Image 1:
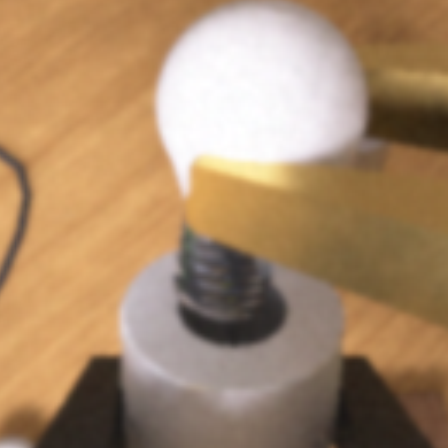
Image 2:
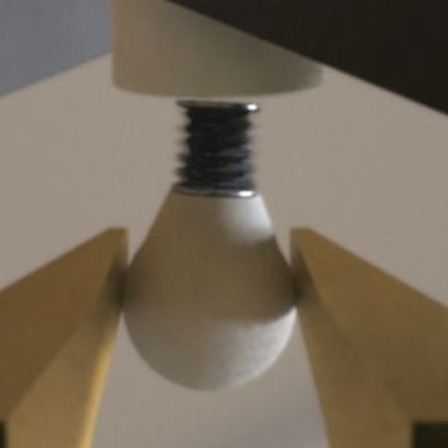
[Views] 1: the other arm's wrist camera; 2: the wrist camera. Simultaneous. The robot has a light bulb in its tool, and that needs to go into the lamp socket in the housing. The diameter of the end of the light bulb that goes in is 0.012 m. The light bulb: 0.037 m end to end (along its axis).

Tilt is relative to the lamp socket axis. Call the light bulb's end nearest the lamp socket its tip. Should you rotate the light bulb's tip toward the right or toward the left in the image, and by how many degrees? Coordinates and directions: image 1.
Toward the right, 9°
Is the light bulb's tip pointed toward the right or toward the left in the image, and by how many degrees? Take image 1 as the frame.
Toward the left, 9°
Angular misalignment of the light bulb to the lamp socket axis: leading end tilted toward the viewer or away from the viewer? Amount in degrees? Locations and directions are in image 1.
Toward, 2 deg
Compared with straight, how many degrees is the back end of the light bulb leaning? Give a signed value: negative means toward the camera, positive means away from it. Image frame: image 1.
+2°
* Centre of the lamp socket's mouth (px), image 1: (232, 307)
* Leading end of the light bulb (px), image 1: (219, 289)
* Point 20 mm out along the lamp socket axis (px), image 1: (237, 170)
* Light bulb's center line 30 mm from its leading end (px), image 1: (268, 70)
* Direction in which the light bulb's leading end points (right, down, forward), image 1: [-0.17, 0.88, 0.44]
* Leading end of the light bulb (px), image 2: (218, 101)
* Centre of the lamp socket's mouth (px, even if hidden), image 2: (218, 83)
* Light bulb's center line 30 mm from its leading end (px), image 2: (207, 329)
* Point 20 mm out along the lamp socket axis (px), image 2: (219, 233)
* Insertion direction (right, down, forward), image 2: [-0.01, -0.99, -0.13]
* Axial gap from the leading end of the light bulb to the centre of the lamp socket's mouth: 2.6 mm
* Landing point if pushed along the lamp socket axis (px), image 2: (218, 82)
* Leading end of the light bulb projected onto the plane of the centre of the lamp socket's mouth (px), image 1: (218, 306)
